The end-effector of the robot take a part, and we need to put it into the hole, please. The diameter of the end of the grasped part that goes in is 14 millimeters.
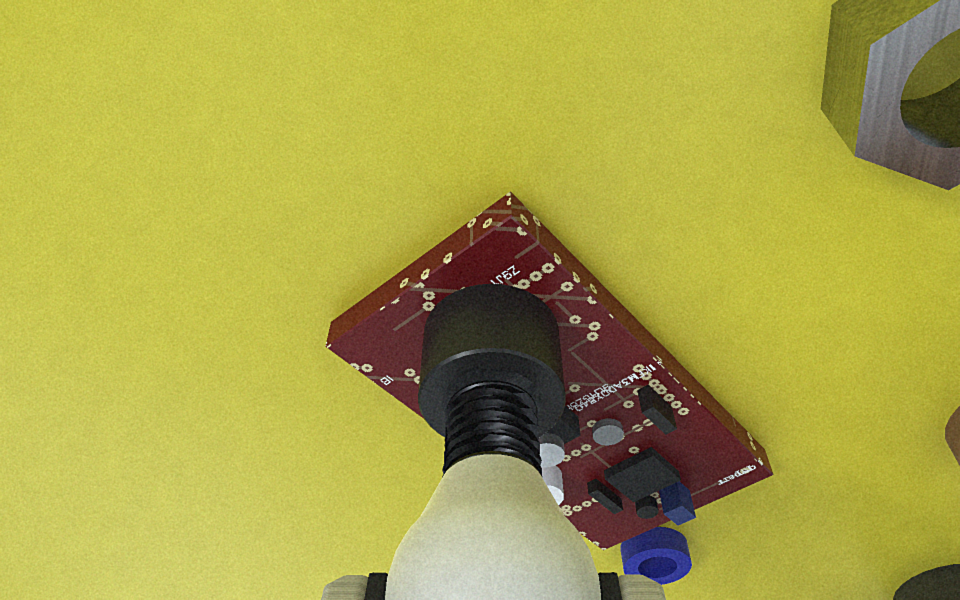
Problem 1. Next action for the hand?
It's lined up and straight, so slide it straight in.

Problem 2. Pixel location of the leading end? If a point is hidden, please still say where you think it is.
[491, 409]

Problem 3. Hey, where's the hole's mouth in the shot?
[491, 403]

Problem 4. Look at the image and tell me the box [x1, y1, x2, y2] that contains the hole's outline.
[442, 368, 541, 436]

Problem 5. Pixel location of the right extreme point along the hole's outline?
[541, 403]

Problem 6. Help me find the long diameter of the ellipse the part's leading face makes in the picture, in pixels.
90 px

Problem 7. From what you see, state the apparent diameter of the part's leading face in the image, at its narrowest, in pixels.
60 px

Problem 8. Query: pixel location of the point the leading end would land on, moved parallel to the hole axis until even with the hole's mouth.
[491, 403]

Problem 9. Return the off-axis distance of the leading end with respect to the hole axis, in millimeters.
0.0 mm

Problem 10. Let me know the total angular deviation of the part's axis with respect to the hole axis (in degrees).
0 deg
